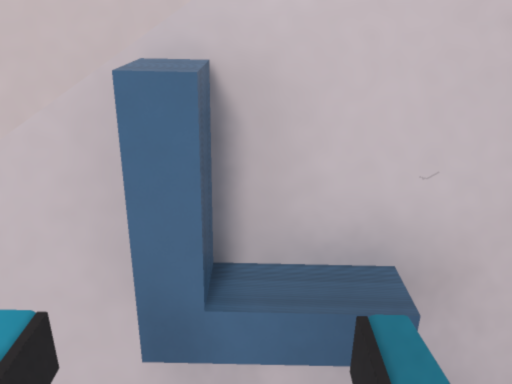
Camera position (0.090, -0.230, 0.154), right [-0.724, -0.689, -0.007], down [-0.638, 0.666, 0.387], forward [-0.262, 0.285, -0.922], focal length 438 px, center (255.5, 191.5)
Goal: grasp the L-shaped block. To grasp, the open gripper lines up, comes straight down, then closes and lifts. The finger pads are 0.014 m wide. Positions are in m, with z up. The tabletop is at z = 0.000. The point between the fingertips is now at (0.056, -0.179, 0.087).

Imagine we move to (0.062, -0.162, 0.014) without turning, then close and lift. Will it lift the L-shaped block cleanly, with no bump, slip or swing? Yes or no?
Yes

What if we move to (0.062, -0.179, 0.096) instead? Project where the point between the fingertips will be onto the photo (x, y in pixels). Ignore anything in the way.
(170, 360)

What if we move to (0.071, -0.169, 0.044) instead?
(160, 228)

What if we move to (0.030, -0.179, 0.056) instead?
(289, 316)

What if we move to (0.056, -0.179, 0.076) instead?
(209, 306)

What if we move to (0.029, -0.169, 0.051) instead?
(266, 329)
